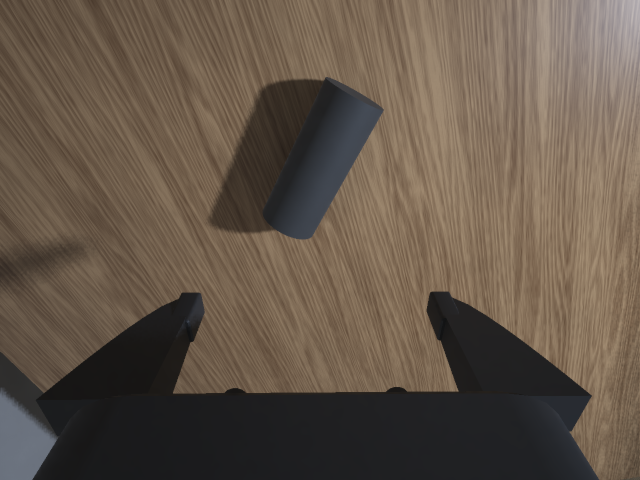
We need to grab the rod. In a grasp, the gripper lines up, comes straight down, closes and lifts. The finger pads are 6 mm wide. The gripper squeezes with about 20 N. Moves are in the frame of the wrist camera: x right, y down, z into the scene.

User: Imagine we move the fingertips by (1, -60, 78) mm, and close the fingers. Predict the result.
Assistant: It slips out of the fingers as they lift.

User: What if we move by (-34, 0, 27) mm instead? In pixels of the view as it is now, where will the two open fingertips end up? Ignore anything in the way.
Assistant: (143, 291) and (328, 290)

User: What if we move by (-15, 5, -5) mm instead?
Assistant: (153, 318) and (386, 317)
